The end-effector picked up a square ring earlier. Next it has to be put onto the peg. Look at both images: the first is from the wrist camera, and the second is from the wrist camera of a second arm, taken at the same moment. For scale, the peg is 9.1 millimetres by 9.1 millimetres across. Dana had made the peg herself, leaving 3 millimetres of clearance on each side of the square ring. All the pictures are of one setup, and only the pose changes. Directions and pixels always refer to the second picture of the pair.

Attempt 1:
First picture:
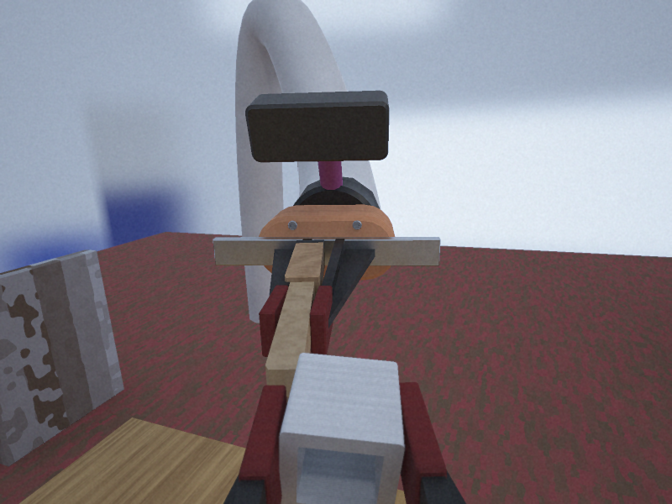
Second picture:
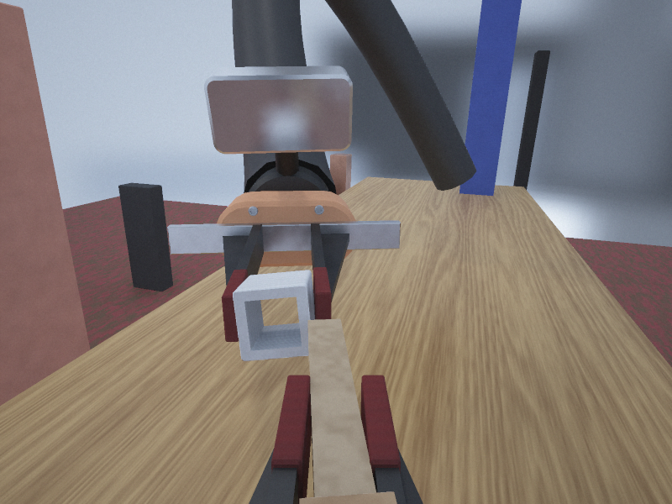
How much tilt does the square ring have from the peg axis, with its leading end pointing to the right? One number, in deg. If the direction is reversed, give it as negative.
-5.1
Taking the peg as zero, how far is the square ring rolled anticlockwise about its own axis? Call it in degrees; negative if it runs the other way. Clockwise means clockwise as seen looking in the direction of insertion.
-4.9
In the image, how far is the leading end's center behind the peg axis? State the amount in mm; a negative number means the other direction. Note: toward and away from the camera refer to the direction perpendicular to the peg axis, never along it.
0
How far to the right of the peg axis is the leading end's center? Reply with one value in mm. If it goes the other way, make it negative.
-15
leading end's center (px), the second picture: (273, 324)
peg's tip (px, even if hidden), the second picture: (324, 332)
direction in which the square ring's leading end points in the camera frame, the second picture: [0.00, 0.16, -0.99]

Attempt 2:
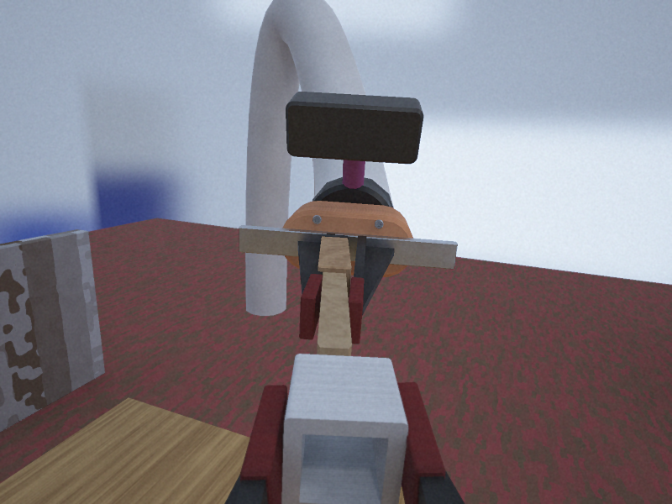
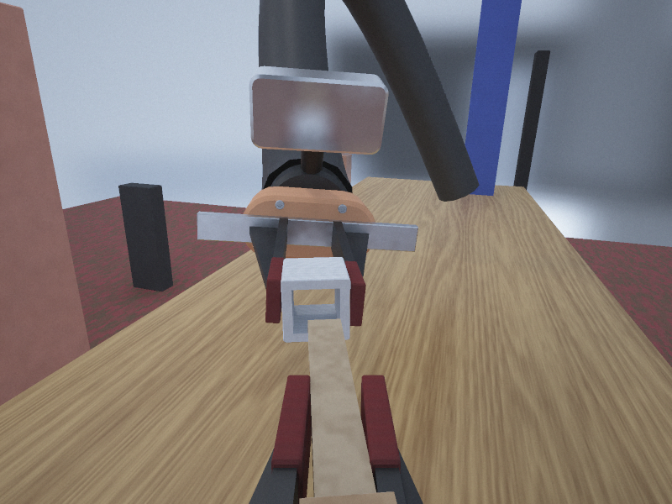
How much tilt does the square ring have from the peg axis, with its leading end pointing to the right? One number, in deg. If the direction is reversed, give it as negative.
+0.2
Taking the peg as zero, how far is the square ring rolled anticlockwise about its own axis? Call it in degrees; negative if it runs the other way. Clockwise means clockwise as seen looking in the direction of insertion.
0.0
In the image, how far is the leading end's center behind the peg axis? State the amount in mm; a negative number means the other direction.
0
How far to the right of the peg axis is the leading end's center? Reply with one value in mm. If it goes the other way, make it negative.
-2
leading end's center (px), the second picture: (316, 311)
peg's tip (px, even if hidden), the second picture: (324, 332)
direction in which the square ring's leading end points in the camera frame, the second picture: [0.09, 0.30, -0.95]
